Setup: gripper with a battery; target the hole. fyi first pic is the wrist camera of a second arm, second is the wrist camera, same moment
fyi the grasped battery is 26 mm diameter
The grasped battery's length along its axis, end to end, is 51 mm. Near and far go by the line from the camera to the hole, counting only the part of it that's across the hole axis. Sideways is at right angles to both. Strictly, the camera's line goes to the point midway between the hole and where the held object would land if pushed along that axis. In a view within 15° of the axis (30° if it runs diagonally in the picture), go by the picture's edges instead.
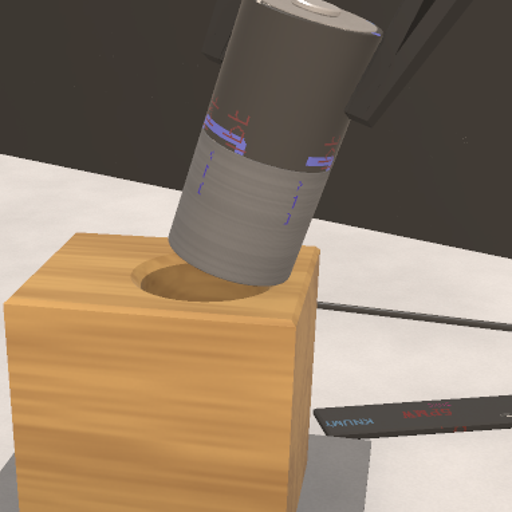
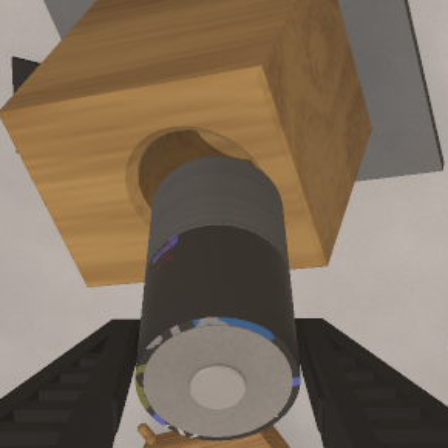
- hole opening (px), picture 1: (205,274)
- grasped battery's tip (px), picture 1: (228,256)
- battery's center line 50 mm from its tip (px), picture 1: (314,9)
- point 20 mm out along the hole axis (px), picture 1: (206,180)
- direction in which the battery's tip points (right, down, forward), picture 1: [-0.25, 0.83, 0.50]
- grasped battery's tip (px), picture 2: (217,213)
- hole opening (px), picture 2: (198,193)
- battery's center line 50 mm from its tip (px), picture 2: (218,383)
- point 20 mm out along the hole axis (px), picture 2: (166,253)
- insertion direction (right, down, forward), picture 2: [0.26, -0.64, 0.72]
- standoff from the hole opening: 5.1 mm
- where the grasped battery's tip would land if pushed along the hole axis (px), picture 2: (224,198)
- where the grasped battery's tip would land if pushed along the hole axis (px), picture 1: (228,279)
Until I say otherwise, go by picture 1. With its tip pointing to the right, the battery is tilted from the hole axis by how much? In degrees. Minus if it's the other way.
-17
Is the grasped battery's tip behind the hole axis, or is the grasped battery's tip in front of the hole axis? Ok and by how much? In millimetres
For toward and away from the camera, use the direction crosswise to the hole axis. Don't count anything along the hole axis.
in front, 2.9 mm
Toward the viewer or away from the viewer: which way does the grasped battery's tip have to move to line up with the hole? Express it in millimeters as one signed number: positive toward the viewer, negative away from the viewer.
-2.9
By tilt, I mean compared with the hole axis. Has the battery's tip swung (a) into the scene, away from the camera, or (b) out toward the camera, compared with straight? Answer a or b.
a
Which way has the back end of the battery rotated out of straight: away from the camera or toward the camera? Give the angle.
Toward the camera, 4°
